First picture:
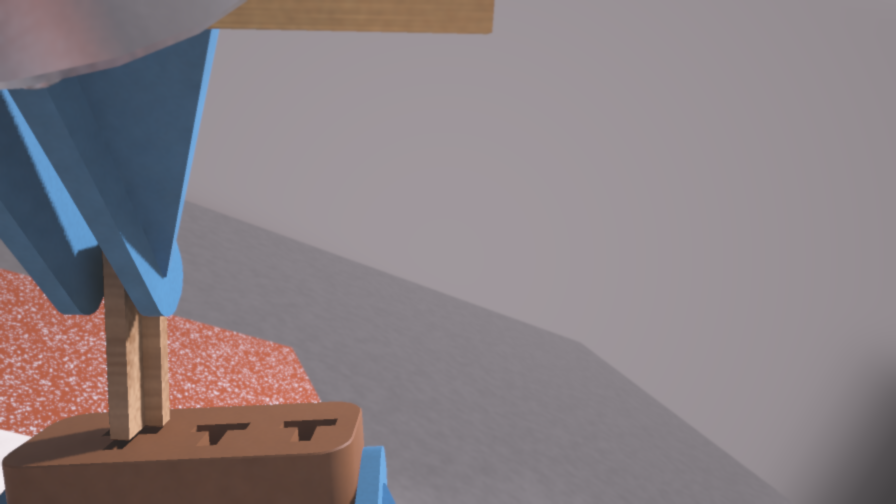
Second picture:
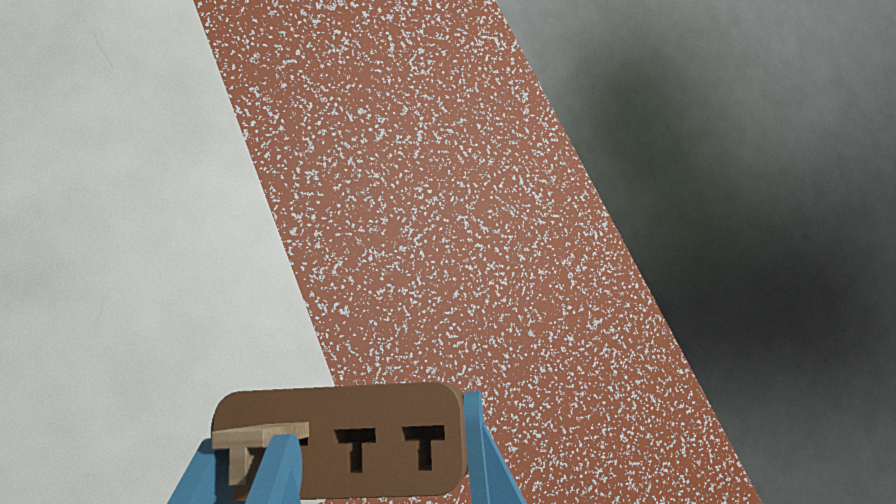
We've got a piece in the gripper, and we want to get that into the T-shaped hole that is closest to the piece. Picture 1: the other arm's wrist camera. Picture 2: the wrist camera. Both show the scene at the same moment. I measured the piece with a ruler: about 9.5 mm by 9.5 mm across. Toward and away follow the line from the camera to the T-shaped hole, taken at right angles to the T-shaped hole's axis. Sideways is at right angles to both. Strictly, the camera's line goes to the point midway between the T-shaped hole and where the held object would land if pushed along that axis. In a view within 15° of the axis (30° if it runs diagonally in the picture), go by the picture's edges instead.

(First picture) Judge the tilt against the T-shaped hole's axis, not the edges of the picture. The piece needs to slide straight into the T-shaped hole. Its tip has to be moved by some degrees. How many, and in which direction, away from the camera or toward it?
2.3 degrees, toward the camera.

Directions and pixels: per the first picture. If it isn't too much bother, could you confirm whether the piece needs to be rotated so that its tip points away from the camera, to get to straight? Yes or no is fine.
No

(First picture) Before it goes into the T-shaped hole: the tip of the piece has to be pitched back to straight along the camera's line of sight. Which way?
Toward the lens

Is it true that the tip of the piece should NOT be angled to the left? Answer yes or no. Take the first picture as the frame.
yes

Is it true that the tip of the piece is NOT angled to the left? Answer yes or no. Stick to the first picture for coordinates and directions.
no

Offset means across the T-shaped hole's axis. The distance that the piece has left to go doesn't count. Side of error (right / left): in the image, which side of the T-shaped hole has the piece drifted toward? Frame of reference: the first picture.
Right

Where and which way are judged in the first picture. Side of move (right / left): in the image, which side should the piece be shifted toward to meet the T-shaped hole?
Left

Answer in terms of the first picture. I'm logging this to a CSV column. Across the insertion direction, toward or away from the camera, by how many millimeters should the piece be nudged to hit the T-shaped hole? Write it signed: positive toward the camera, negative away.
2

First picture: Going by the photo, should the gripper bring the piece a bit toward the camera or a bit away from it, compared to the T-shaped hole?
A bit toward the camera, 2 mm.
